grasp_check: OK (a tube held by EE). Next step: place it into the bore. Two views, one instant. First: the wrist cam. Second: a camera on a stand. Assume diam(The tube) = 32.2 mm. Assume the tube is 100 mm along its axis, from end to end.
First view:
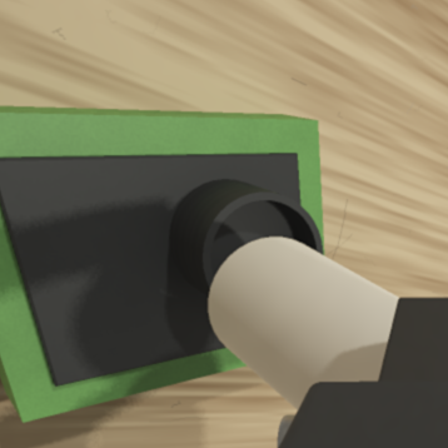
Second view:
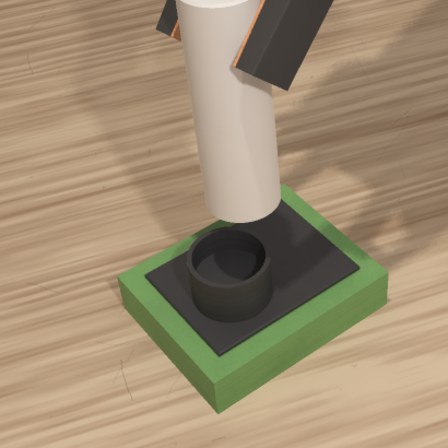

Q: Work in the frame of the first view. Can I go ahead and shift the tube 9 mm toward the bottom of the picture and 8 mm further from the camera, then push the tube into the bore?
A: No. That move goes the wrong way. Tilt the tube's rear end 3° toward the top of the picture, pivoting on its leading end. Shift the tube 9 mm toward the top of the picture and 8 mm further from the camera. Then slide it straight in.
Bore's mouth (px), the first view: [267, 259]
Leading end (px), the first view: [273, 301]
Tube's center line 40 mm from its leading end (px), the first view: [364, 365]
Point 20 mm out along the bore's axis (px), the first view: [303, 276]
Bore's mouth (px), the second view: [228, 256]
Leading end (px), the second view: [243, 197]
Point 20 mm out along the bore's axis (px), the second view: [225, 223]
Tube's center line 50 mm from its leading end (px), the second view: [232, 100]
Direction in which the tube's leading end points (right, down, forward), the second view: [0.06, 0.75, 0.66]
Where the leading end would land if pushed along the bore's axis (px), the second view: [246, 239]
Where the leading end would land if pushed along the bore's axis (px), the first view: [227, 275]
